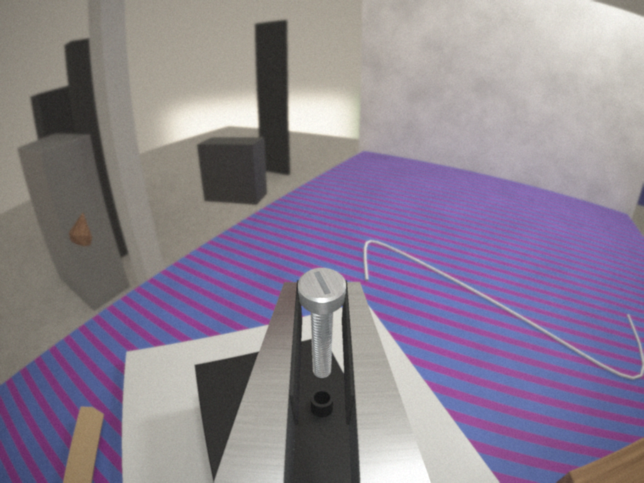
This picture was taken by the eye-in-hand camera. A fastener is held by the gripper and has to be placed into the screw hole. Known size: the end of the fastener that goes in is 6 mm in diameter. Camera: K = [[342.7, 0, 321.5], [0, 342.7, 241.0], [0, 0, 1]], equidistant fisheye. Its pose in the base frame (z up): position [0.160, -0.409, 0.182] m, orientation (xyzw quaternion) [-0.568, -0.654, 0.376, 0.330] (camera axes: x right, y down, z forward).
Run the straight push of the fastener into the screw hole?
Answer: Not yet. Tilt the fastener's tail end 9 degrees away from the camera, pivoting on its tip. Move the fastener 12 mm away from the camera. Then slide it straight in.

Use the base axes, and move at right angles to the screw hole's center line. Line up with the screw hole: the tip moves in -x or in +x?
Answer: -x

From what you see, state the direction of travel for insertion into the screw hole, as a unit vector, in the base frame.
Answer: [0.00, 0.00, -1.00]

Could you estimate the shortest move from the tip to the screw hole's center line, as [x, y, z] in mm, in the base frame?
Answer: [-12.3, -1.5, 0.0]

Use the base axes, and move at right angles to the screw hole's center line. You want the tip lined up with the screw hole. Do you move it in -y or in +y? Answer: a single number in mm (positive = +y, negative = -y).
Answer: -2

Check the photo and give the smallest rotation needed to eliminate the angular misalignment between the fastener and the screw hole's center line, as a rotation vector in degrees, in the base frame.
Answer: [1, -9, 0]

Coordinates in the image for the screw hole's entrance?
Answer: [322, 397]

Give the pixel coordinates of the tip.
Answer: [321, 370]

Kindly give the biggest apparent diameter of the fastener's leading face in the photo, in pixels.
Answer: 18 px

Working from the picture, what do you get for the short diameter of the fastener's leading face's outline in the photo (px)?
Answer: 15 px

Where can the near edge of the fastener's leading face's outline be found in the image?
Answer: [321, 378]

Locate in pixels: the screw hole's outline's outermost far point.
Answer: [322, 391]

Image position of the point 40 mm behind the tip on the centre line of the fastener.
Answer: [321, 286]

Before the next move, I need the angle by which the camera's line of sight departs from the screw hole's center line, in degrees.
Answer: 34 degrees

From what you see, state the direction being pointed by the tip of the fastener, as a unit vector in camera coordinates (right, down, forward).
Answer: [0.00, 0.78, 0.62]

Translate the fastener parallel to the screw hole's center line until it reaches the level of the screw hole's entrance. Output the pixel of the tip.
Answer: [321, 422]

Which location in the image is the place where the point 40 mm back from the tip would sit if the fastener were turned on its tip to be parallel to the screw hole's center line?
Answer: [322, 271]

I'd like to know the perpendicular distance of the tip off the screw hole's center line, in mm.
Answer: 12 mm
